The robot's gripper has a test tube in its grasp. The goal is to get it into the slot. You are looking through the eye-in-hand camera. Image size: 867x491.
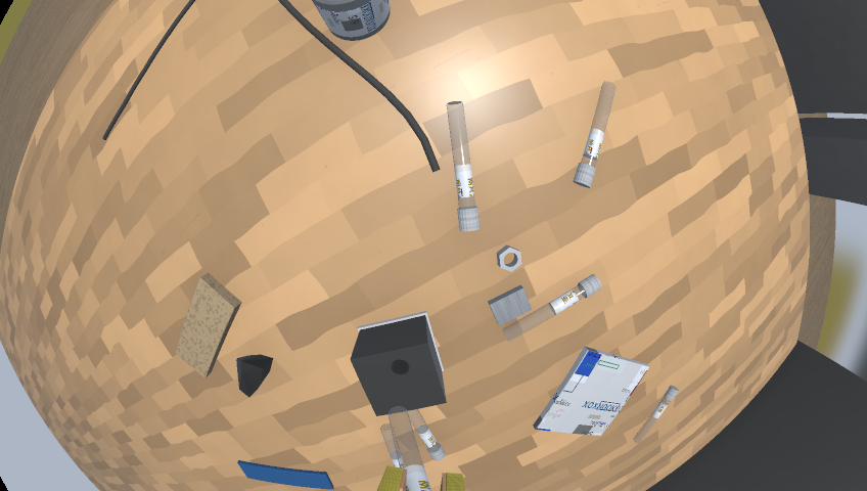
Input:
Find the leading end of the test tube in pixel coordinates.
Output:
(397,412)
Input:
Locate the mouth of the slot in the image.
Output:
(400,367)
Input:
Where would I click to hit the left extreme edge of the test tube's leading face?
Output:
(388,413)
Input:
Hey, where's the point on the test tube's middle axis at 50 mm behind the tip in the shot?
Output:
(416,483)
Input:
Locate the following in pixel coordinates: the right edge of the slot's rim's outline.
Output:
(409,368)
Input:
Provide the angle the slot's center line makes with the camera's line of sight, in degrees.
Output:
35 degrees
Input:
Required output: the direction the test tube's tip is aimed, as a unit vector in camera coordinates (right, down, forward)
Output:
[-0.27, -0.24, 0.93]
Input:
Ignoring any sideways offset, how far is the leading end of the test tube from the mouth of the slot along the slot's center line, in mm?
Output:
34 mm
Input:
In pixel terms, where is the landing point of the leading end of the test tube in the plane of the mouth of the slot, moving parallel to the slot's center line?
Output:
(399,377)
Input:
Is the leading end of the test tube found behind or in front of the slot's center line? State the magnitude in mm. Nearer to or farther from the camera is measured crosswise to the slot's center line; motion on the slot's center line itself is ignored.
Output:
Behind, 8 mm
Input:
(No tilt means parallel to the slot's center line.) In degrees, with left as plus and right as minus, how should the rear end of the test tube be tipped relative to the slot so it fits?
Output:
+11°
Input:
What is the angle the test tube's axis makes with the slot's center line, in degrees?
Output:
11 degrees
